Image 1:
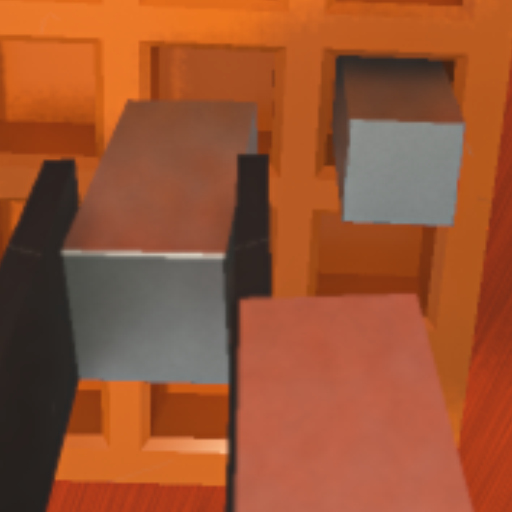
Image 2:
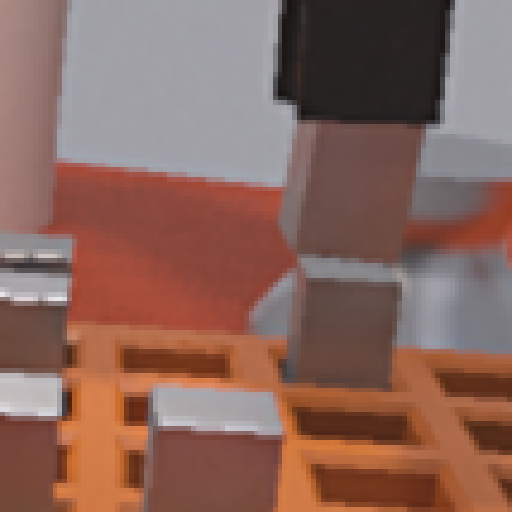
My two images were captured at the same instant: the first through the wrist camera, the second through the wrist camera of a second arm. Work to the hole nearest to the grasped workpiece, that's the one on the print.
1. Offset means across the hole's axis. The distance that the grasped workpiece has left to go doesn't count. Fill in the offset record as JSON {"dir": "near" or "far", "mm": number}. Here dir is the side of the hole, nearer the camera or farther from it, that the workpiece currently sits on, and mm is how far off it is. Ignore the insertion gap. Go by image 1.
{"dir": "near", "mm": 7.2}

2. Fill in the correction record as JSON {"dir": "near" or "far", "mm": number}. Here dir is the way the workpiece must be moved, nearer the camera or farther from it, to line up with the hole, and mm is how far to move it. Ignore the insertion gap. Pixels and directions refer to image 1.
{"dir": "far", "mm": 7.2}

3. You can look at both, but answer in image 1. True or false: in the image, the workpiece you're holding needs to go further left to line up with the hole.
False

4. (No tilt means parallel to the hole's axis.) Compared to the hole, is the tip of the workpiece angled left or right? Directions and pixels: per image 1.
Right.

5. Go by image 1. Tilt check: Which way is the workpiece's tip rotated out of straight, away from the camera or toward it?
The tip is rotated 4° toward the camera.

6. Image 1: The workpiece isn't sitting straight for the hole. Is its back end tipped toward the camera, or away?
Away

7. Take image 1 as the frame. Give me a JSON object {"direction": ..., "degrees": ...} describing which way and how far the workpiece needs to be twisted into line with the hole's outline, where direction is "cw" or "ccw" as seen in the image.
{"direction": "cw", "degrees": 4}
